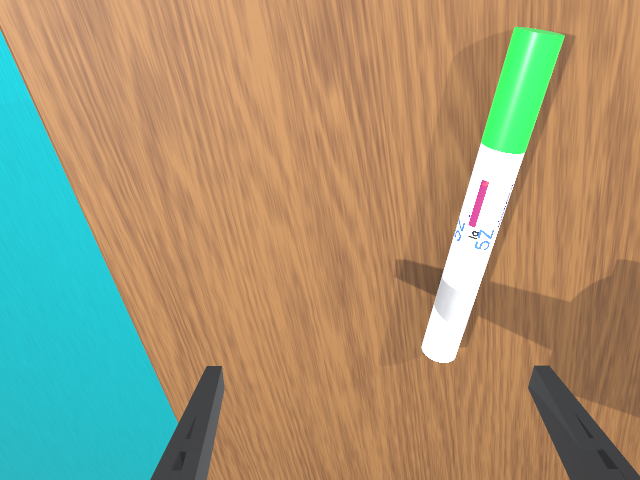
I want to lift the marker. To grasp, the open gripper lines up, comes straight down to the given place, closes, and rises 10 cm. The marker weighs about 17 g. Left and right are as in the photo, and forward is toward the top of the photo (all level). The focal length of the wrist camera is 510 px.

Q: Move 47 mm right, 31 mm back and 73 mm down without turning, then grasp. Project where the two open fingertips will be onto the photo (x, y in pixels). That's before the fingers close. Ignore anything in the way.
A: [370, 304] and [563, 304]

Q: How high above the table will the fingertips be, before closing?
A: 16 mm

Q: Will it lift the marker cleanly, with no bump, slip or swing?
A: No.

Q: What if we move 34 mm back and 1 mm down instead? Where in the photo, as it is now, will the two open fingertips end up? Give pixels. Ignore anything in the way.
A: [234, 458] and [507, 457]

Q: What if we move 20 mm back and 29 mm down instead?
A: [242, 358] and [486, 358]

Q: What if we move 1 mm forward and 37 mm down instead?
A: [240, 294] and [490, 293]

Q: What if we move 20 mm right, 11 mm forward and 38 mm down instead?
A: [301, 265] and [556, 265]

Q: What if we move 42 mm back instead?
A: [236, 478] and [503, 477]

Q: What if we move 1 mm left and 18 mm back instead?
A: [224, 425] and [512, 424]

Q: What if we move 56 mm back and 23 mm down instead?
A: [247, 447] and [475, 446]
